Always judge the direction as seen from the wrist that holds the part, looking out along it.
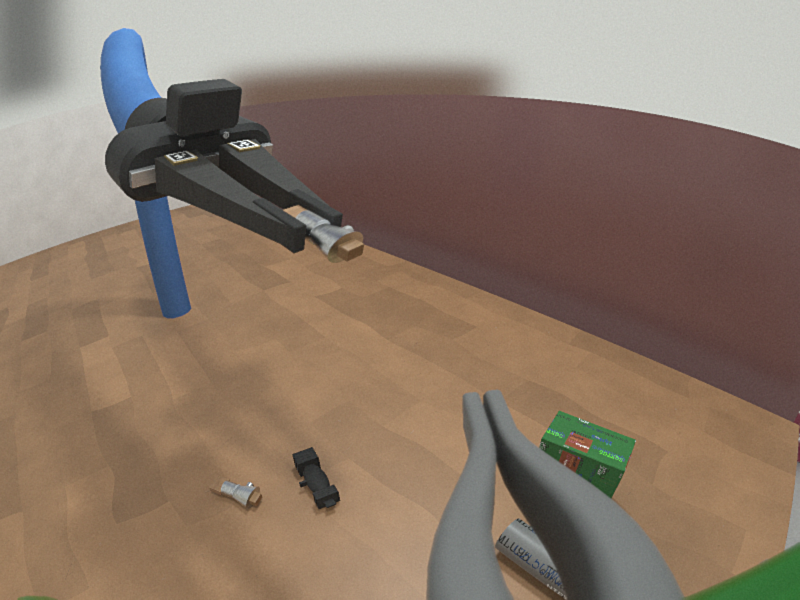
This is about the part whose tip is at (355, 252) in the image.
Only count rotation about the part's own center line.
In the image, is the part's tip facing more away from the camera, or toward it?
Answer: Toward
